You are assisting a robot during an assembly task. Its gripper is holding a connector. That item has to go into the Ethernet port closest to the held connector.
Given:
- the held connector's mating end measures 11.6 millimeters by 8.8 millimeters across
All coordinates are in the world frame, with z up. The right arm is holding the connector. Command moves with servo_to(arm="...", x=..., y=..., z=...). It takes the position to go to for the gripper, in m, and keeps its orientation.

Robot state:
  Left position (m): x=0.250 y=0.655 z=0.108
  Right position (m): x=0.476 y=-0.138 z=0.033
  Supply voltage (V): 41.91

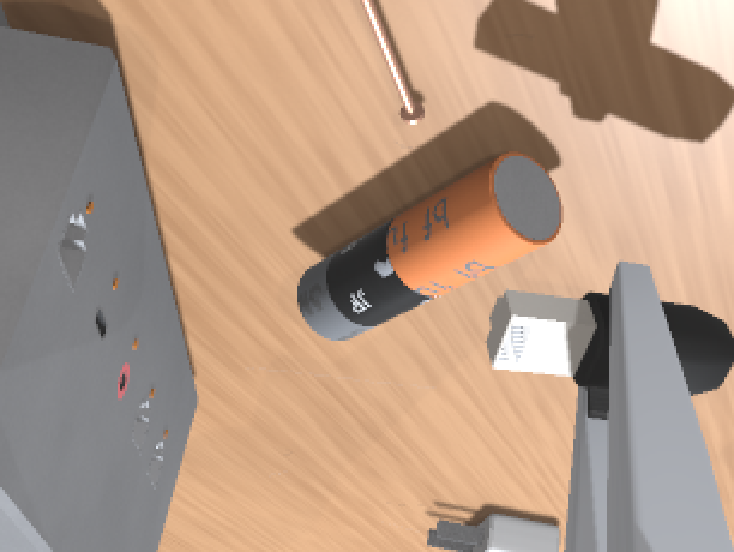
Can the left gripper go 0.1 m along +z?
servo_to(arm="left", x=0.250, y=0.655, z=0.208)
